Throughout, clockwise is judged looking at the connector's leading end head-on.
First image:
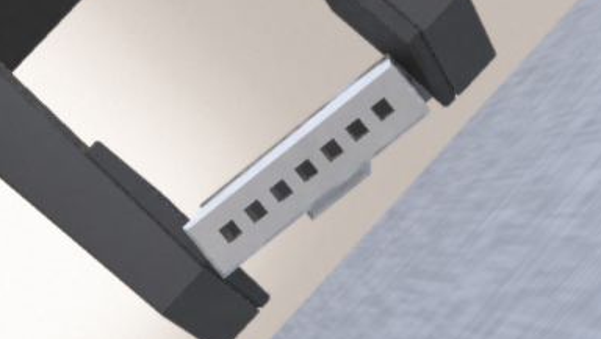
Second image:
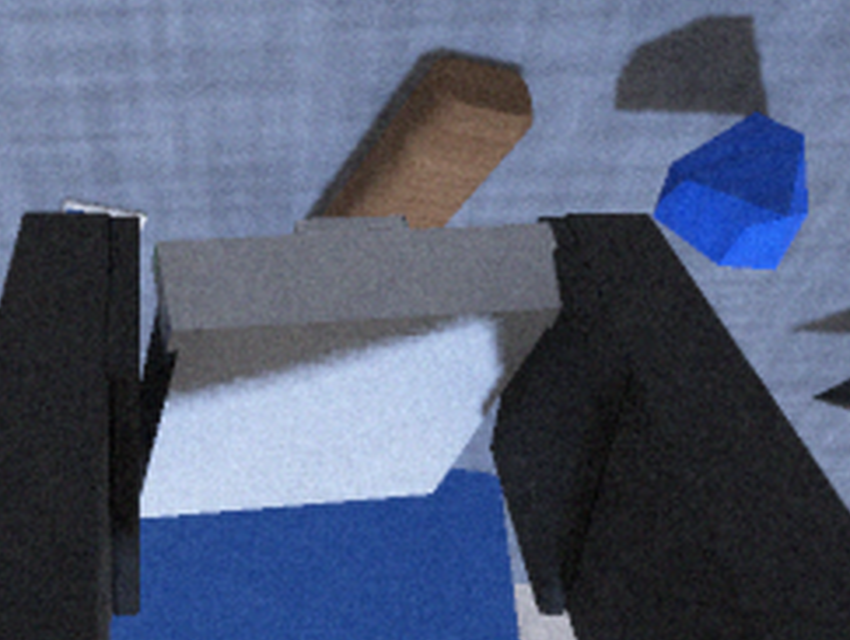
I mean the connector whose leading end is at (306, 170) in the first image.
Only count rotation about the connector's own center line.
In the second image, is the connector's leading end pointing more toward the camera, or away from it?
away
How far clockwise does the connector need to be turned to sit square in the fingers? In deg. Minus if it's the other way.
-8.1
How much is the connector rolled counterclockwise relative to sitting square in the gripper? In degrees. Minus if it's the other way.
-8.1
